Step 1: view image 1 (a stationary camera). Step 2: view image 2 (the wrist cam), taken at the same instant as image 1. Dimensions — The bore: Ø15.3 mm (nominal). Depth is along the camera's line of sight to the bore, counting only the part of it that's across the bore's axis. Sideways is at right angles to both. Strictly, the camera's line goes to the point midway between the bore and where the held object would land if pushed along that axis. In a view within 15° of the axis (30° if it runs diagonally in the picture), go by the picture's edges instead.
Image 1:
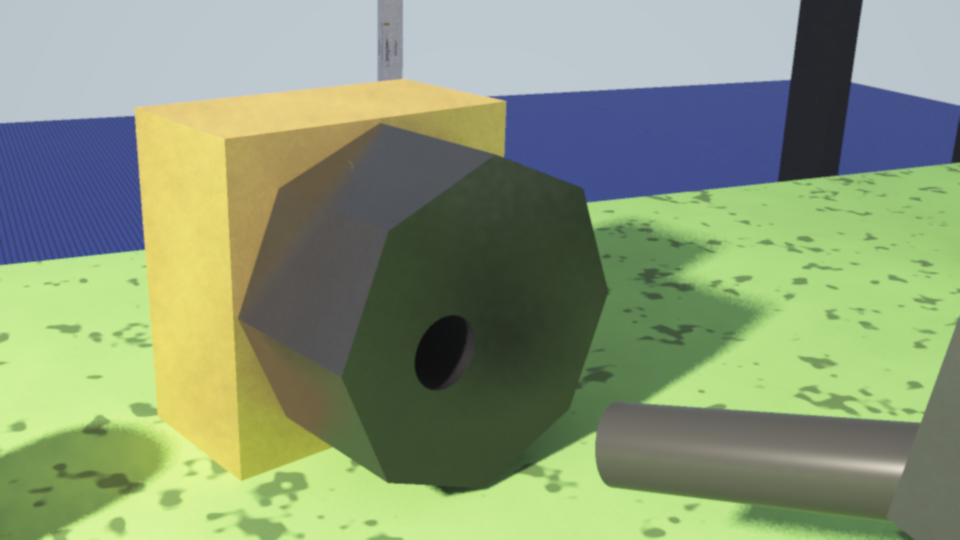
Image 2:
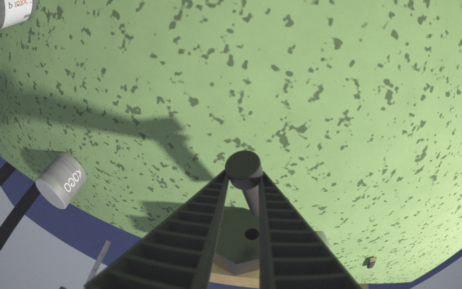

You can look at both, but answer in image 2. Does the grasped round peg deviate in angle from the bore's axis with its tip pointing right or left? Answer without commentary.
Right
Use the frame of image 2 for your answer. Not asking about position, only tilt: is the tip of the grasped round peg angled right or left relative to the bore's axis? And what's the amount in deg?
12° right
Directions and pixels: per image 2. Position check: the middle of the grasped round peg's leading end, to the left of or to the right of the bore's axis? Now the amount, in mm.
1.7 mm right
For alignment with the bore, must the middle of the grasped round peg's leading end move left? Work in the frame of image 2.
Yes
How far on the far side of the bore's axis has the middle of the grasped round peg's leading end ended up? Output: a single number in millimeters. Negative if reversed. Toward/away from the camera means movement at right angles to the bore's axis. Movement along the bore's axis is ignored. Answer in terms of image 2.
0.5
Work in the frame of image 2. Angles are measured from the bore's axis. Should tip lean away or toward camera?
toward
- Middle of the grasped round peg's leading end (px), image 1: (616, 444)
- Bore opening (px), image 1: (445, 353)
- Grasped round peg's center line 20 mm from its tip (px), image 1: (733, 455)
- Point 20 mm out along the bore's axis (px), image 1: (517, 388)
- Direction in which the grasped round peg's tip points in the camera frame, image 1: [-0.81, 0.01, 0.59]
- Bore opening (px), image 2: (251, 233)
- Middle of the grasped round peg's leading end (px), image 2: (257, 209)
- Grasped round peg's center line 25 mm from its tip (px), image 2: (253, 197)
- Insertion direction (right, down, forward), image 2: [-0.02, 0.80, 0.59]
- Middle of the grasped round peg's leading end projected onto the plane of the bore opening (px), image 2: (253, 233)
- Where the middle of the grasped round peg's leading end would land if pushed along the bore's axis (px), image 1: (438, 356)
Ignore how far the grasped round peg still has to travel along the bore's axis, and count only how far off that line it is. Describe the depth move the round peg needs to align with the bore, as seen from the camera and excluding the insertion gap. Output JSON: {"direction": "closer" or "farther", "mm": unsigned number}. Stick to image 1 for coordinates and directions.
{"direction": "farther", "mm": 1.2}
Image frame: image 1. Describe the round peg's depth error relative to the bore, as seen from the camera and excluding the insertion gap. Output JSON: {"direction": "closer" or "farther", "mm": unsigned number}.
{"direction": "closer", "mm": 1.2}
